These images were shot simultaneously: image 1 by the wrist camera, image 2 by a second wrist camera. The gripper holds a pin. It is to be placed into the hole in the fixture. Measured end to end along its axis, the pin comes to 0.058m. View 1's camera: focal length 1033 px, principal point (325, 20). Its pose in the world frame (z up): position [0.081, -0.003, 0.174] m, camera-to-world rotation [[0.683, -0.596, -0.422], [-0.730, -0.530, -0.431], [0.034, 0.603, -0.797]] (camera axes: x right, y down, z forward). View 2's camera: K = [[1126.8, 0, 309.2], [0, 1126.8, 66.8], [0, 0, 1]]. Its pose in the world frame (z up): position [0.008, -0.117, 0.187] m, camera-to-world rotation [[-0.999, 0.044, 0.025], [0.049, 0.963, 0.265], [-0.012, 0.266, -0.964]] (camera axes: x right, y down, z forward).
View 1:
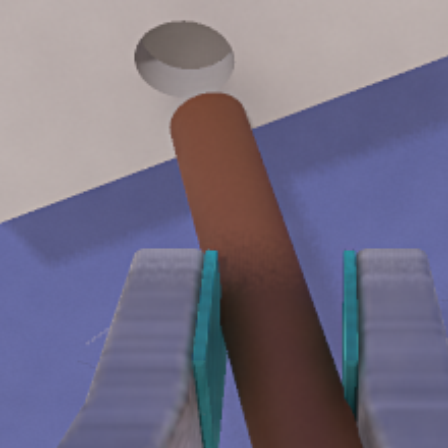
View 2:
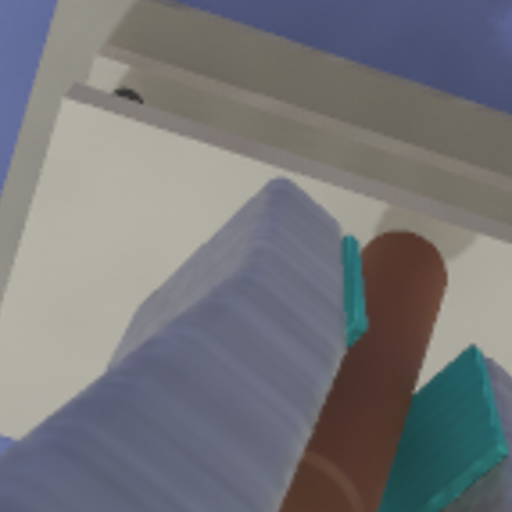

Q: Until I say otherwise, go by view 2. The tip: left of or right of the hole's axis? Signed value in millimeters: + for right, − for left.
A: 4.7
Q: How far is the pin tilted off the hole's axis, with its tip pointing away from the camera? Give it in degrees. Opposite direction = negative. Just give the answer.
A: 11
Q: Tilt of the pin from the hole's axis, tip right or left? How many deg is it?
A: 10° right
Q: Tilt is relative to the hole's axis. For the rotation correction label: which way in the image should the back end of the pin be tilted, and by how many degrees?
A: Right, 10°
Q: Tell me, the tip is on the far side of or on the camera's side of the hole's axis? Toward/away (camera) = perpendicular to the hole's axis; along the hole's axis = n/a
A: Camera's side
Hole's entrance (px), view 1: (184, 60)
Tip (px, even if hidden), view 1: (207, 120)
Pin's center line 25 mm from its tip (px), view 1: (248, 254)
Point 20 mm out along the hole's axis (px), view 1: (172, 166)
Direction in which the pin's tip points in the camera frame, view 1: [-0.29, -0.56, 0.78]
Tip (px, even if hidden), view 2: (401, 274)
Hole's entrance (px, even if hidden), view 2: (366, 322)
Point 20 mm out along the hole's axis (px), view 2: (373, 418)
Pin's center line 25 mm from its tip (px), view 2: (366, 350)
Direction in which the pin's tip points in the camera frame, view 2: [0.21, -0.10, 0.97]
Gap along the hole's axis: 3.0 mm
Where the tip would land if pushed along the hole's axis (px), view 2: (399, 263)
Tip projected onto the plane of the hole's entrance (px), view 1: (208, 105)
